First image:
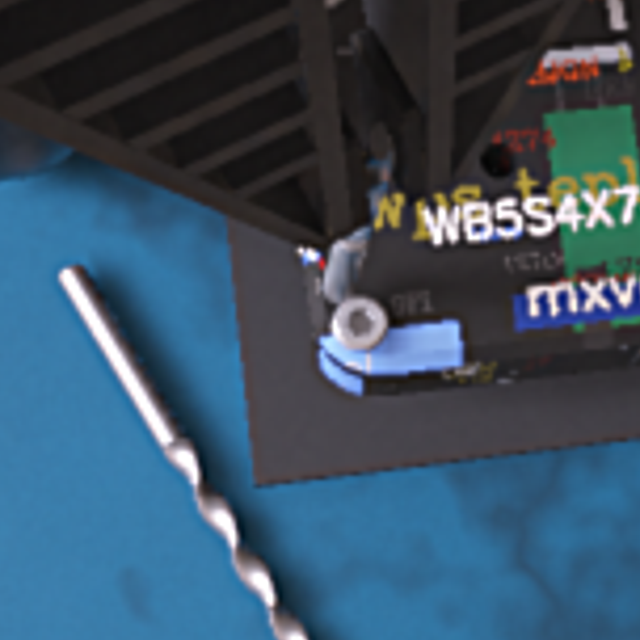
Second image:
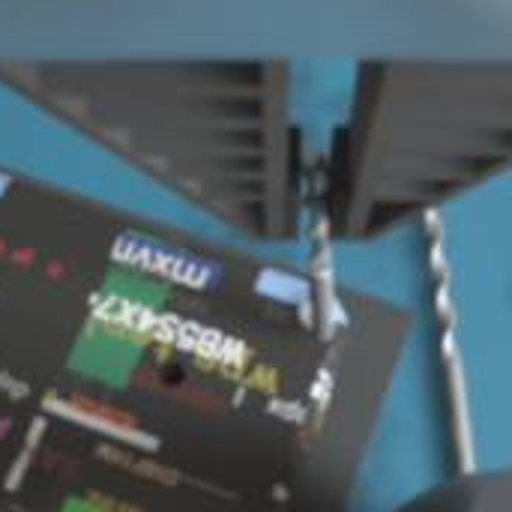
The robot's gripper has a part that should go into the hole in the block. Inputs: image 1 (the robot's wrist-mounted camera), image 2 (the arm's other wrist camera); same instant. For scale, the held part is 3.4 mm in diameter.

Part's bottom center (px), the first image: (338, 288)
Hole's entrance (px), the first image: (498, 160)
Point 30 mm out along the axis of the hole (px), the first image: (523, 77)
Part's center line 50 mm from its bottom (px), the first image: (374, 161)
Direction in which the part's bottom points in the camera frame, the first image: [-0.18, 0.20, 0.96]
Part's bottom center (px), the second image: (322, 332)
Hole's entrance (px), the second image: (172, 374)
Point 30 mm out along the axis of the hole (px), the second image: (155, 303)
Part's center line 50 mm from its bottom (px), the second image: (313, 177)
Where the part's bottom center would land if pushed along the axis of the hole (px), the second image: (321, 340)
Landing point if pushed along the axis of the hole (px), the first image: (338, 295)
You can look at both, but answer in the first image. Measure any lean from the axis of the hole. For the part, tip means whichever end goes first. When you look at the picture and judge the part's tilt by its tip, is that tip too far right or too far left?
The tip is too far left.
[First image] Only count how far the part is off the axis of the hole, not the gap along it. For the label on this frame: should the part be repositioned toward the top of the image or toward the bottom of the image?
Top
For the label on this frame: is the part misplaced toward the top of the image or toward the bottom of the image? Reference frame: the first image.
Bottom
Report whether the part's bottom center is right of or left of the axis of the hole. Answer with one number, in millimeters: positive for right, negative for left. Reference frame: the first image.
-17.9
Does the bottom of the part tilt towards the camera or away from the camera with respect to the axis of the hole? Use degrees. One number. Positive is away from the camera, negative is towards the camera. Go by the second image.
-1
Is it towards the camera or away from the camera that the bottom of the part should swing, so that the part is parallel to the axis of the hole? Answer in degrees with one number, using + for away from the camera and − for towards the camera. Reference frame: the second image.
+1
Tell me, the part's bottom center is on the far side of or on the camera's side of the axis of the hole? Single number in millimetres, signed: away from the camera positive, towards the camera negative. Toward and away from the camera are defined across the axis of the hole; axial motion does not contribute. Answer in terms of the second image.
+4.3
